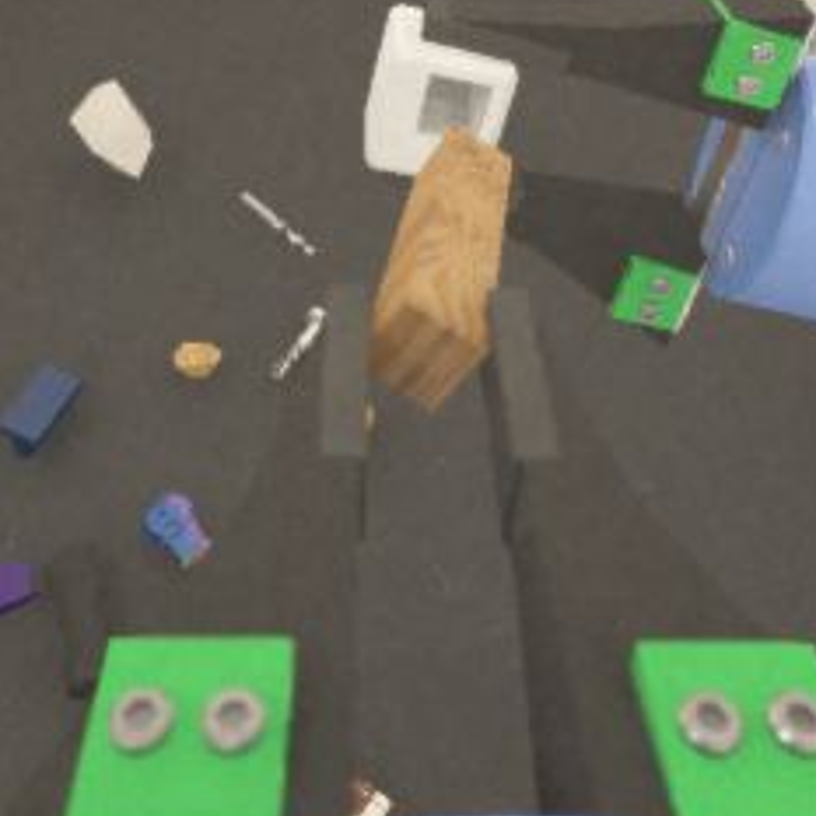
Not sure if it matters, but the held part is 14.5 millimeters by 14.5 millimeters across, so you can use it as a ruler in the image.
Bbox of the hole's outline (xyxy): [414, 73, 494, 144]
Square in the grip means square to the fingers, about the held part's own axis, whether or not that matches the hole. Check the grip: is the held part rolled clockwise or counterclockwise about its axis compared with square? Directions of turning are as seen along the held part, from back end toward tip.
Clockwise
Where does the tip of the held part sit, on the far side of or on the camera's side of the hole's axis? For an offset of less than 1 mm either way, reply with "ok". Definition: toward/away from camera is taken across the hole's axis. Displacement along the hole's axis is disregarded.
ok
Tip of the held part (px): [464, 165]
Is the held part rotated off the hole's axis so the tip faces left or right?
Right
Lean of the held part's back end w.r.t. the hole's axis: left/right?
Left
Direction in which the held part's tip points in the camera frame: [0.16, -0.42, 0.89]
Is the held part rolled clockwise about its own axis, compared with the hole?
Yes
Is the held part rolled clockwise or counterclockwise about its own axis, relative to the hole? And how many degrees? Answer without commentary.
Clockwise, 19°
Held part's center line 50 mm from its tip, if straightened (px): [491, 307]
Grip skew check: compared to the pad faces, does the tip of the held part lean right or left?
Right
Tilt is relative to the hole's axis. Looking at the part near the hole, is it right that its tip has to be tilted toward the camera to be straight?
Yes
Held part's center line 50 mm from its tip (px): [435, 292]
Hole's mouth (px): [454, 109]
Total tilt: 11°
